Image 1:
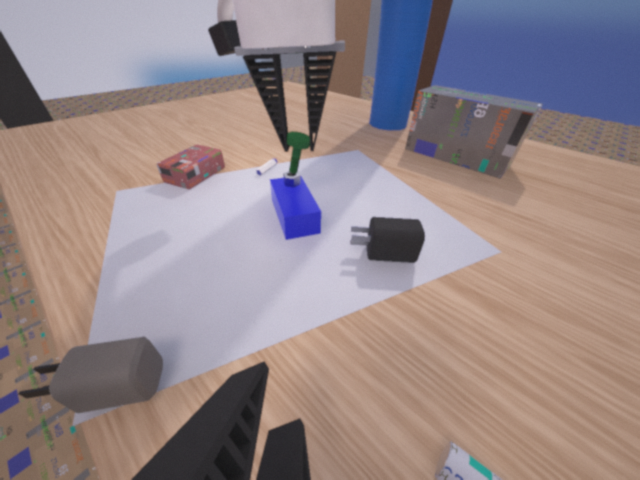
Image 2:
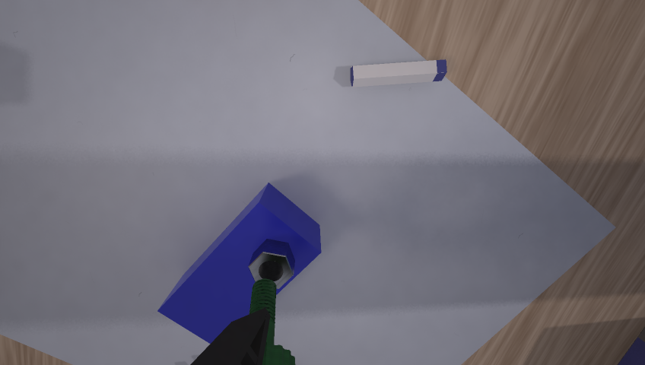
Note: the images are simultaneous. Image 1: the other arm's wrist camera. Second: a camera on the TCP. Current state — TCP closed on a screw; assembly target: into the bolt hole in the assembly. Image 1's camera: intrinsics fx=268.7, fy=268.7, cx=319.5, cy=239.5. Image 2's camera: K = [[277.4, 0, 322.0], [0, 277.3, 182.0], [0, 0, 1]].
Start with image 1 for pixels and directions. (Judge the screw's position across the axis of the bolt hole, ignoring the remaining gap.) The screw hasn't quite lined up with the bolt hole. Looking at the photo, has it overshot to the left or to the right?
It has overshot to the right.
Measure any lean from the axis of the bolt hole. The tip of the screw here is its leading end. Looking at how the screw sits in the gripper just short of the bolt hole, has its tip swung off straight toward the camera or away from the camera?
Its tip has swung 2° away from the camera.
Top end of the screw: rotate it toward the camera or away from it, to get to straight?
Away
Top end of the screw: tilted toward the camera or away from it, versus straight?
Toward
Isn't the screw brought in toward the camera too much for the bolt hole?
Yes
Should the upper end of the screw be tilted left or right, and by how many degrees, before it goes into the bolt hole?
Left, 11 degrees
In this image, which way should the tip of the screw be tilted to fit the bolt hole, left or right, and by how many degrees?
Right, 11 degrees
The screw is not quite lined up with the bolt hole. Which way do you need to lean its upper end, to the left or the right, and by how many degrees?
To the left, 11°
